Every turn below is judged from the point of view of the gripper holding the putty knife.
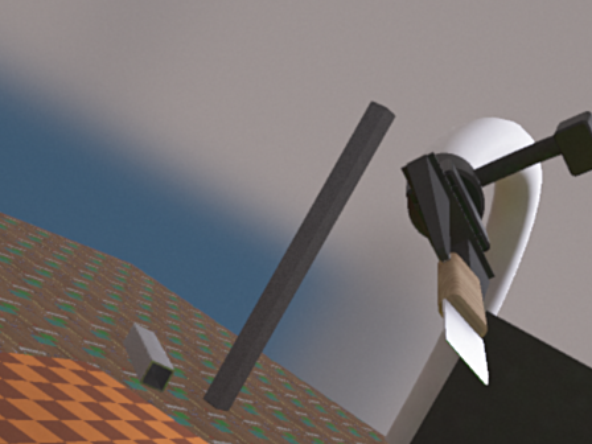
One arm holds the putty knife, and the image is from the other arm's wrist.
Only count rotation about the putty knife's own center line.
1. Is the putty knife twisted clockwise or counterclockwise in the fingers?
clockwise
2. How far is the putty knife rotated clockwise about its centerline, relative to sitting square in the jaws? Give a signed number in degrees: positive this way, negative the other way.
+13
